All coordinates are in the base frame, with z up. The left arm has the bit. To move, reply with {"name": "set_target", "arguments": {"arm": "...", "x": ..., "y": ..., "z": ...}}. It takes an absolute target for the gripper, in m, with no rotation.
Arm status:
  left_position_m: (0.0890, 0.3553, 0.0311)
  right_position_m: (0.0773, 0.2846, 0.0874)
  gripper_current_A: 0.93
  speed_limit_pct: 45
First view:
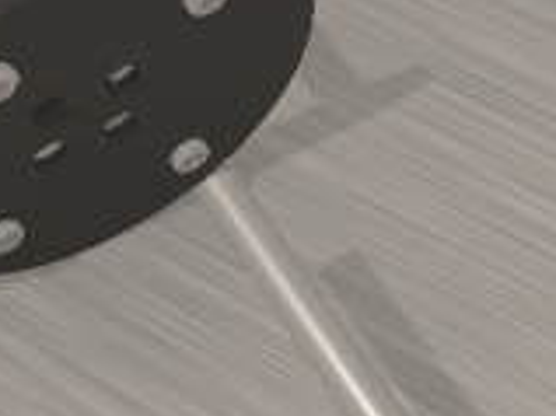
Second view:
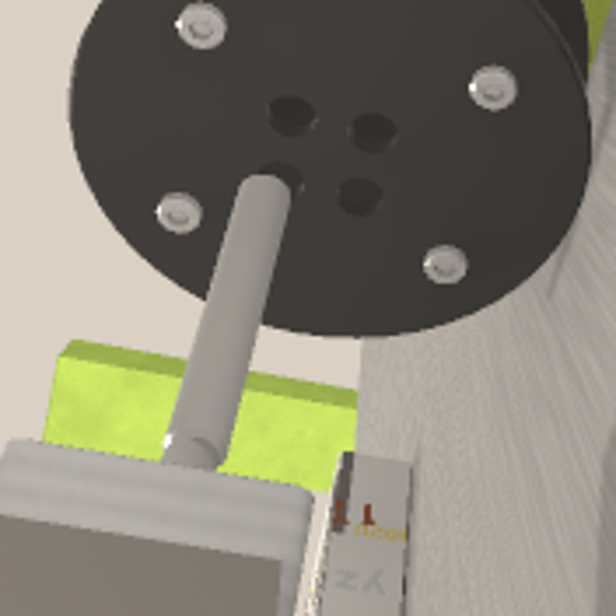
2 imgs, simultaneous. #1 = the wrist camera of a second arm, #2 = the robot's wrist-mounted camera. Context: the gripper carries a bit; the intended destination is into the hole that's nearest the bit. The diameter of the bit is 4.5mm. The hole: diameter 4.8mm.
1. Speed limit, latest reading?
45%

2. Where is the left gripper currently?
(0.0890, 0.3553, 0.0311)
